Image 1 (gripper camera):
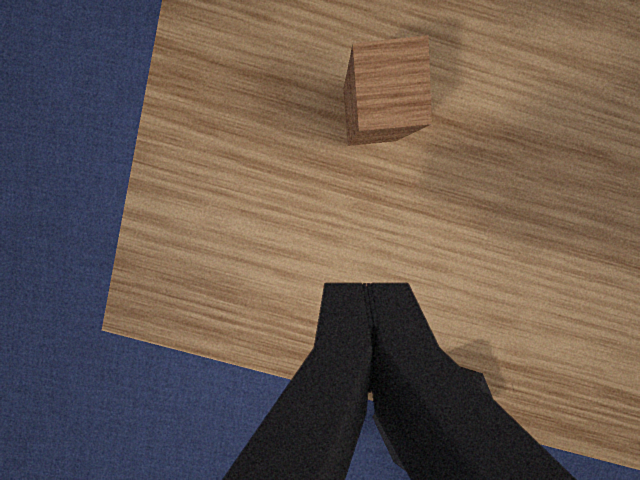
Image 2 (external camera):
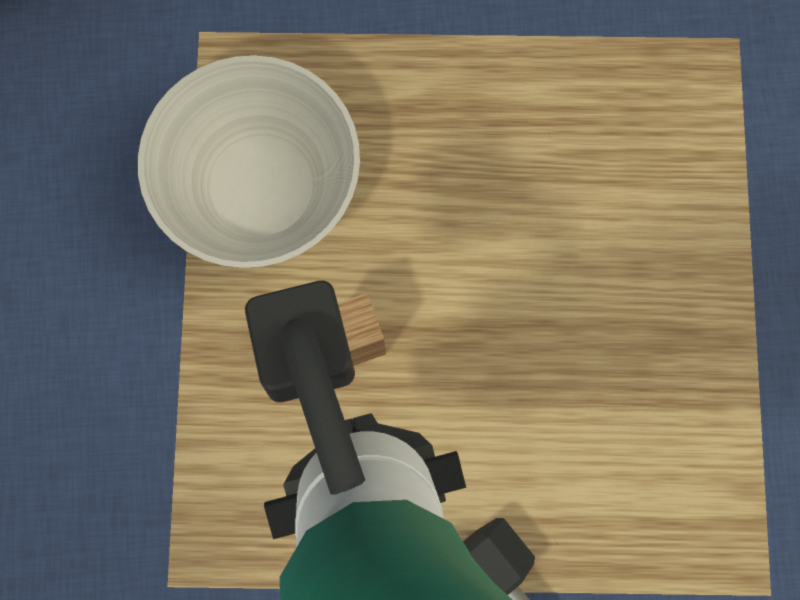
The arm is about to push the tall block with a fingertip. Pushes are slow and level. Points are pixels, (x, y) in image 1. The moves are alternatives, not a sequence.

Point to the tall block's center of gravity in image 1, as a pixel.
(378, 103)

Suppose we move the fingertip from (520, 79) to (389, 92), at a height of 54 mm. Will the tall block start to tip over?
Yes.

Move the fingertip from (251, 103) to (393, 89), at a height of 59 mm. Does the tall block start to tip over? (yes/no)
yes
